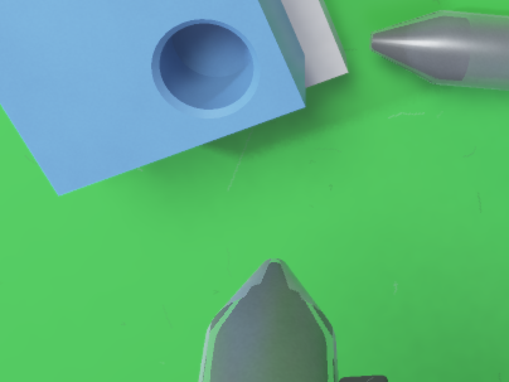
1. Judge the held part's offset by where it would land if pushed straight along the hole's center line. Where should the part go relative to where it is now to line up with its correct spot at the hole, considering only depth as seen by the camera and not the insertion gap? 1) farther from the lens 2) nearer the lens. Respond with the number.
2
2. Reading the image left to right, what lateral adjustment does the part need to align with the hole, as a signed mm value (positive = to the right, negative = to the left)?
-25.0 mm
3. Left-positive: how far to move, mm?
25.0 mm
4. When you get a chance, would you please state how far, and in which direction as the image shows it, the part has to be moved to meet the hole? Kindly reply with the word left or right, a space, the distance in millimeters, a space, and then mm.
left 25.0 mm
